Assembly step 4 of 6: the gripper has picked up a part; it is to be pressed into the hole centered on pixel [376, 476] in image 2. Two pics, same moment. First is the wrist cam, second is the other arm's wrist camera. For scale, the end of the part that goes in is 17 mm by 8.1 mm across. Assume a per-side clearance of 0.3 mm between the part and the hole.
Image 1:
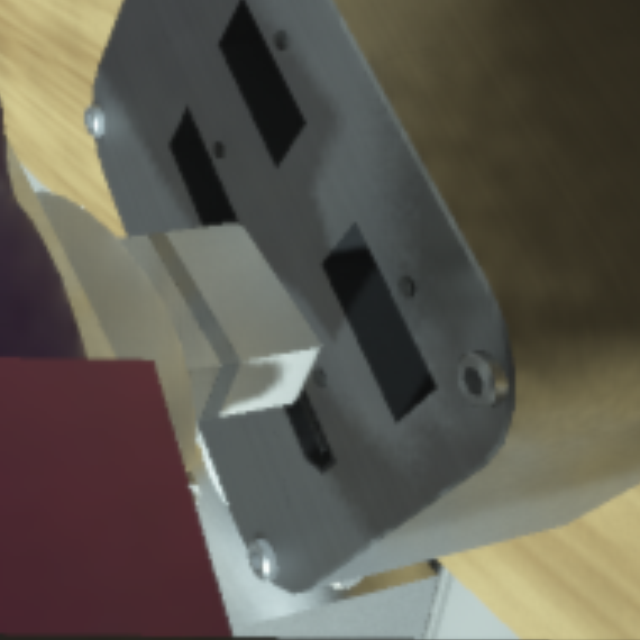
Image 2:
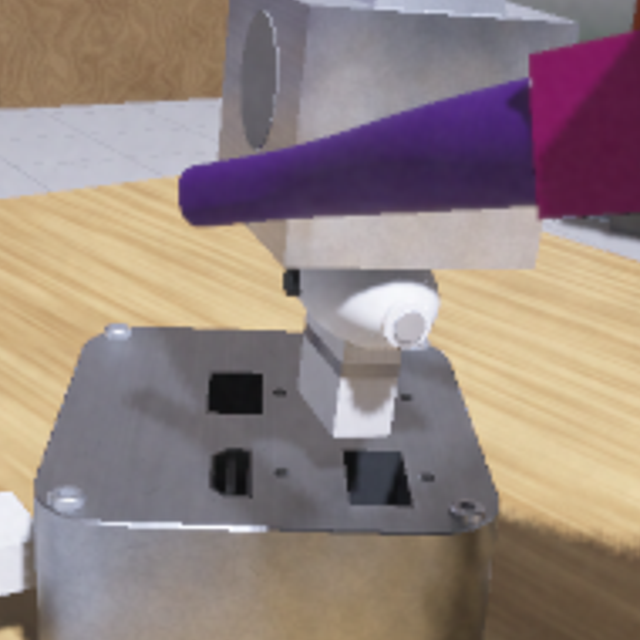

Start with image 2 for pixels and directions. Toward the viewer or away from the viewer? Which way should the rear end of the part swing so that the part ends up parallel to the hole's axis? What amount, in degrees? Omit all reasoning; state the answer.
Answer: Toward, 1 deg
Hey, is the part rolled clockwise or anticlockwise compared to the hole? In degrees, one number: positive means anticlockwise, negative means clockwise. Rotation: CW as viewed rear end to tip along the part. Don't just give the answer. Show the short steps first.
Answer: Across its tip, its midline runs from (315, 414) to (367, 413)
Matched to the hole, that would run from (314, 411) to (368, 416)
So it's rolled about 15° anticlockwise
=> +15
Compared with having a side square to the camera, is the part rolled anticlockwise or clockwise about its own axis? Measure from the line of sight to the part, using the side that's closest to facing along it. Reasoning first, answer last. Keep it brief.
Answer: Across its tip, its midline runs from (315, 414) to (367, 413)
Square to the camera, that would run from (314, 410) to (368, 417)
So it's rolled about 21° anticlockwise
=> Anticlockwise
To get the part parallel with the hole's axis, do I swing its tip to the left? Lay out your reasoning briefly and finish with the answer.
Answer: Tip at (341, 413)
50 mm back along its center line: (387, 45)
If it were straight, that would be at (367, 44)
The difference has a component of 20.4 px to the right
At about 8.04 px/mm, that's 20.4 / 8.04 = 2.5 mm
Its rear end leans asin(2.5 / 50) = 3° that way, so its tip points to the left
=> No
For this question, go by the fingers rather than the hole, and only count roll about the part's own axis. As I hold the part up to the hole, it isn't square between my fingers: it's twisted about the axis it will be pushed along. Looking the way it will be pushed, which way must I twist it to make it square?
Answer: Counterclockwise
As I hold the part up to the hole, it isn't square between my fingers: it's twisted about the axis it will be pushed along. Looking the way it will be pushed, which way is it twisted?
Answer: Clockwise
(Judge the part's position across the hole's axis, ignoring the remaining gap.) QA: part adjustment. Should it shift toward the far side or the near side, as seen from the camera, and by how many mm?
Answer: Near side, 4.7 mm
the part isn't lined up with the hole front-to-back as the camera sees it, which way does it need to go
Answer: forward, toward the camera
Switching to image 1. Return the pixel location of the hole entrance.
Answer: (375, 321)
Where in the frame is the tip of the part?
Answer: (269, 309)
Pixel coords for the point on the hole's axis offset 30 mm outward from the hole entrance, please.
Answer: (84, 377)
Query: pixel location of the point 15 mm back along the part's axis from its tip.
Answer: (133, 330)
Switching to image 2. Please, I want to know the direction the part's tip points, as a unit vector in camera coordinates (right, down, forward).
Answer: [-0.09, 0.90, 0.43]
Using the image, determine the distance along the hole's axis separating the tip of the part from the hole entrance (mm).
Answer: 7.2 mm
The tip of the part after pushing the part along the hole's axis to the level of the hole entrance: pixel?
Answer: (338, 459)
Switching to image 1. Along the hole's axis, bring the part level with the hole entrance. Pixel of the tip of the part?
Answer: (332, 297)
